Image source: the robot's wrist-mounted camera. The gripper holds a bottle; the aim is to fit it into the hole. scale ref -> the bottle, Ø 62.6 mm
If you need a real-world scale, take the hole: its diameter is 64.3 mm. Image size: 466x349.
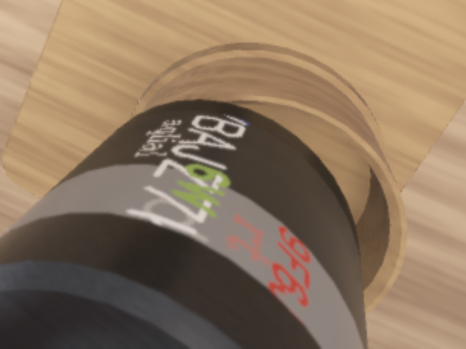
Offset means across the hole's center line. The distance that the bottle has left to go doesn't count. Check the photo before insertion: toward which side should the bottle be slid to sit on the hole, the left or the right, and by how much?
The right, 9.1 mm
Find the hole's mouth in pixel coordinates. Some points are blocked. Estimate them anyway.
(251, 228)
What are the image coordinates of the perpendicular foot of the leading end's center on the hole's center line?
(251, 253)
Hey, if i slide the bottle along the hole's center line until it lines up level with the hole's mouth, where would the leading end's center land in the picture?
(214, 207)
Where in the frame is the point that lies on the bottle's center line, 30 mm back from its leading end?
(174, 322)
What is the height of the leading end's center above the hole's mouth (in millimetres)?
8.2 mm
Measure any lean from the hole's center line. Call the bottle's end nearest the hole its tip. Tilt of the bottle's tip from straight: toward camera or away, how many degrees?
Away, 9°
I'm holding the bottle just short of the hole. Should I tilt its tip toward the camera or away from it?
Toward the camera.
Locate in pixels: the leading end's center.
(212, 230)
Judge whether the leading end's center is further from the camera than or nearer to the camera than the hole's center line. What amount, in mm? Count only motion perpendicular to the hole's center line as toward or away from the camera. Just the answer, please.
nearer, 5.1 mm
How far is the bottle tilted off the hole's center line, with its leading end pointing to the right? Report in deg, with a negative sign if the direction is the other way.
10
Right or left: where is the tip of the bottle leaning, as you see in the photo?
right
